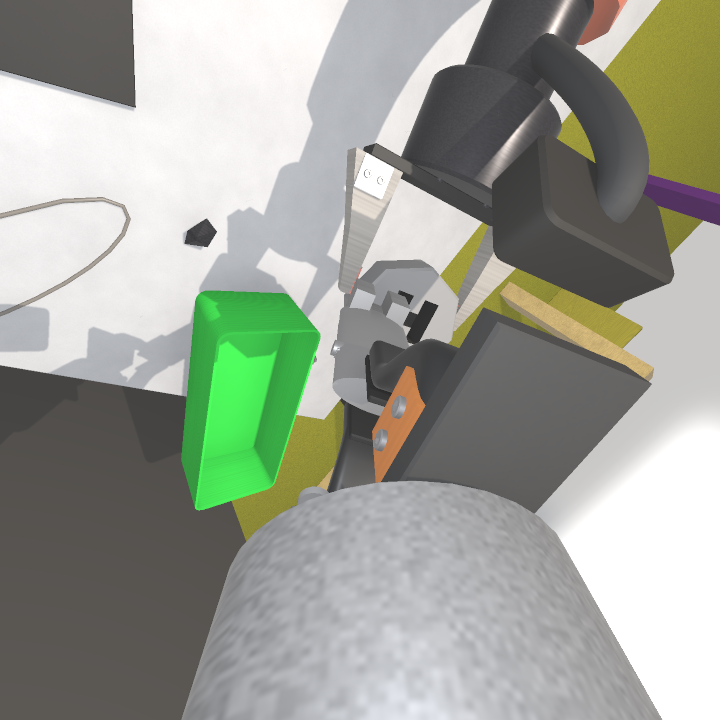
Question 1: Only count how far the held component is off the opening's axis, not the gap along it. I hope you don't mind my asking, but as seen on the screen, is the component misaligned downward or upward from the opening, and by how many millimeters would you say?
Upward, 13.3 mm
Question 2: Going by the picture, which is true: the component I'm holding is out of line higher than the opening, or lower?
higher
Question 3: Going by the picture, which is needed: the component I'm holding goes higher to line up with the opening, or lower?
lower
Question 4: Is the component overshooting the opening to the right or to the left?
left
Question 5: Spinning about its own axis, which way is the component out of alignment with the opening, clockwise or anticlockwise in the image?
It's out anticlockwise.
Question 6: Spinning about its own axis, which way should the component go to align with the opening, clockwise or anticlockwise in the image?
It should go clockwise.
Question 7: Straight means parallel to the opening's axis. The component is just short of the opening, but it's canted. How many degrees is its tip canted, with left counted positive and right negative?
-13°
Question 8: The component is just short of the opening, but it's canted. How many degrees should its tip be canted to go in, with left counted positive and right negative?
+13°
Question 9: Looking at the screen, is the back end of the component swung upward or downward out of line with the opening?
upward
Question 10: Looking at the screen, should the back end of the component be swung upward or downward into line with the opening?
downward
